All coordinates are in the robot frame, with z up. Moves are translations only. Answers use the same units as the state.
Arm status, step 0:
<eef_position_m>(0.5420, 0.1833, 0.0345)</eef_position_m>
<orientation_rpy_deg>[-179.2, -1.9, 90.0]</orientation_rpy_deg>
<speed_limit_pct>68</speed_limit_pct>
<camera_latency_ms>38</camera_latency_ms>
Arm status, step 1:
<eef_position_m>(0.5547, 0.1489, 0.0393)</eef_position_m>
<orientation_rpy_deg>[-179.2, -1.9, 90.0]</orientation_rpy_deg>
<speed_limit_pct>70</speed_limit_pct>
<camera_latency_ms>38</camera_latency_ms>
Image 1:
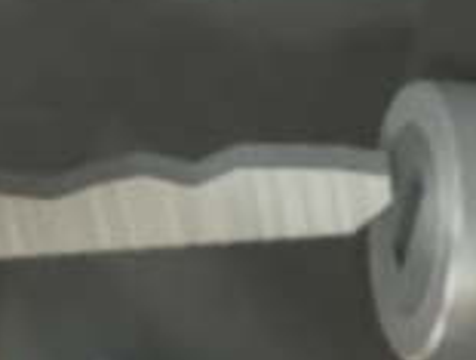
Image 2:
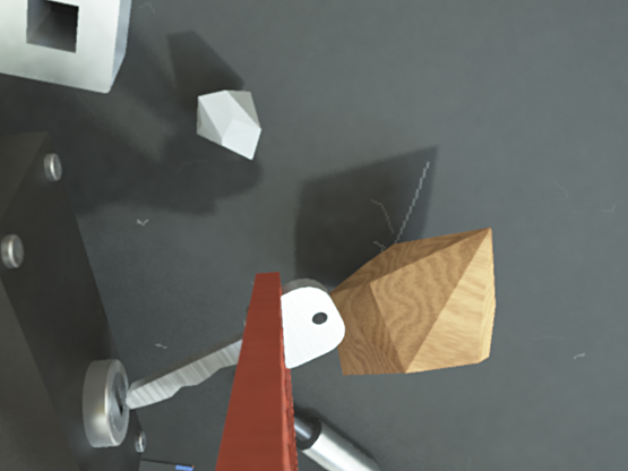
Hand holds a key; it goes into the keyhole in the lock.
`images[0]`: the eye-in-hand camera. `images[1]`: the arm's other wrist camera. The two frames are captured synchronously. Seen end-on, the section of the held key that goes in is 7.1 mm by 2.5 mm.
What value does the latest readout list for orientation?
[-179.2, -1.9, 90.0]
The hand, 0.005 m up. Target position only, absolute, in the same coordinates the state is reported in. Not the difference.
(0.5547, 0.1489, 0.0443)
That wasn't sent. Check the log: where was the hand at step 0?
(0.5420, 0.1833, 0.0345)
